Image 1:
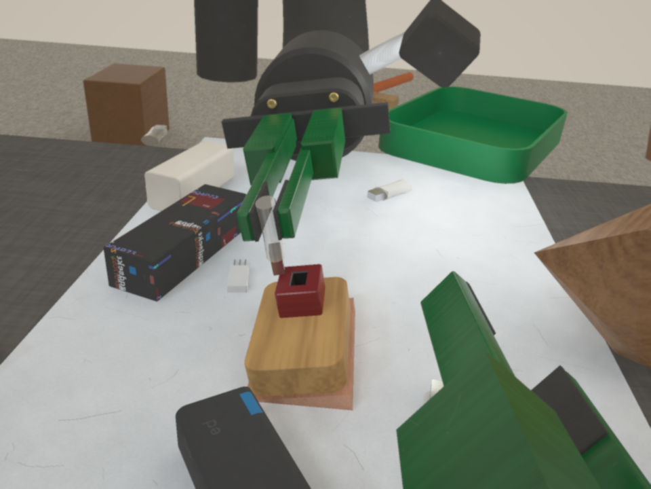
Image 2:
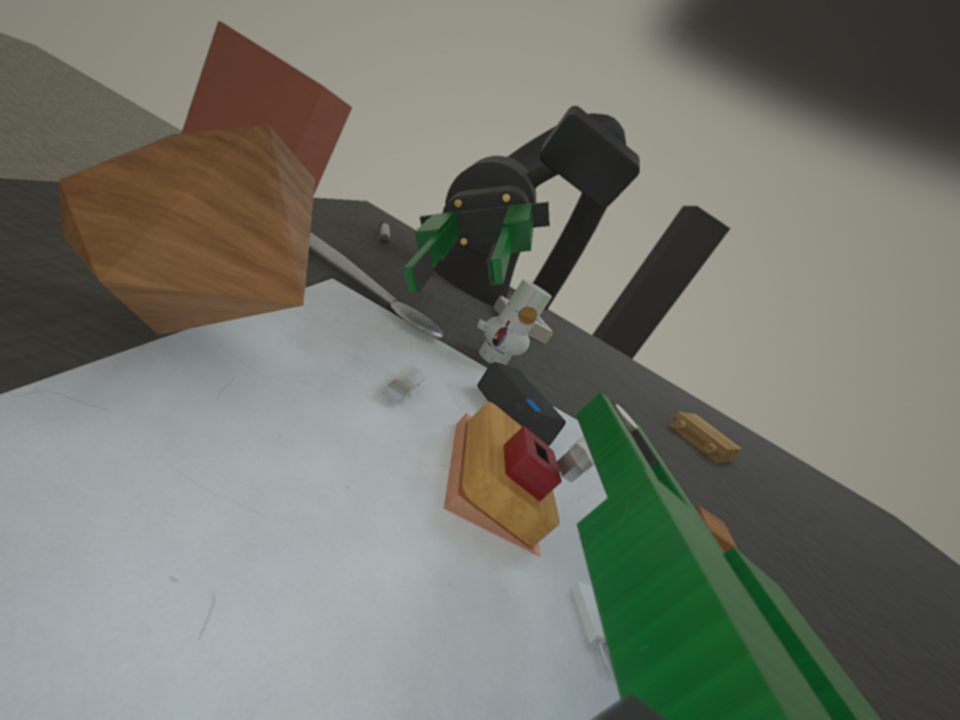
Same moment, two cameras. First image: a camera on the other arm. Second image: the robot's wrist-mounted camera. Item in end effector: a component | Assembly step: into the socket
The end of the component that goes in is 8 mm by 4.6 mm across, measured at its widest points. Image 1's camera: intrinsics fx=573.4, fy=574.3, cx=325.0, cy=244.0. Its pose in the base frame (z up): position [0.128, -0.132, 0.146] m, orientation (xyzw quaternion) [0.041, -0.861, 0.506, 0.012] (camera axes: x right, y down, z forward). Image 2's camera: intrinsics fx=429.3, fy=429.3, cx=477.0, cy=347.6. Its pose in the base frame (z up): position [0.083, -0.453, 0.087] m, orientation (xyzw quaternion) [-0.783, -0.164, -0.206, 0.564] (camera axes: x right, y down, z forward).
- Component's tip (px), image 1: [278, 270]
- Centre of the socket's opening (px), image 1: [298, 278]
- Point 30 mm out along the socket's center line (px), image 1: [286, 208]
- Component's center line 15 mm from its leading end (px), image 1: [272, 236]
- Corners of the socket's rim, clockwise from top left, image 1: [292, 272], [307, 271], [305, 284], [290, 285]
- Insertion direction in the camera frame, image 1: [0.13, 0.87, 0.47]
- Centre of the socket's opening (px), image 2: [541, 452]
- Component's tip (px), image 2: [563, 472]
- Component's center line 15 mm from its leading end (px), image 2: [594, 444]
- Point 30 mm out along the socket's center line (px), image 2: [603, 395]
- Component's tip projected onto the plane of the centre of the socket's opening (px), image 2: [561, 474]
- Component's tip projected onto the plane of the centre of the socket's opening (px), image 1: [279, 272]
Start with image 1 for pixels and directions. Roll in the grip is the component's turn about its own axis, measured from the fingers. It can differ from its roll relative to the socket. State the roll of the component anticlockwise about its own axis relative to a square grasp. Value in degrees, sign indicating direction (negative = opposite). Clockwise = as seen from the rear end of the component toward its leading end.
+12
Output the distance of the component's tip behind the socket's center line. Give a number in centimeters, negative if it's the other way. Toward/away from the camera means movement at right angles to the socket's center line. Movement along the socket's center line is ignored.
+0.7
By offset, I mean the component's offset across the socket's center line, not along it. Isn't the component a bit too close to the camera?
No
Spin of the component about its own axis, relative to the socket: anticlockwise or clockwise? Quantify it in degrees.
Anticlockwise, 10°
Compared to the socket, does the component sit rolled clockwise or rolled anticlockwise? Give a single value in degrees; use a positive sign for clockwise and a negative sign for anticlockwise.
-10
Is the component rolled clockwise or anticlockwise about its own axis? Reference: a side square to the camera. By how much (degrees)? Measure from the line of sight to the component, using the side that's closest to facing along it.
Clockwise, 3°
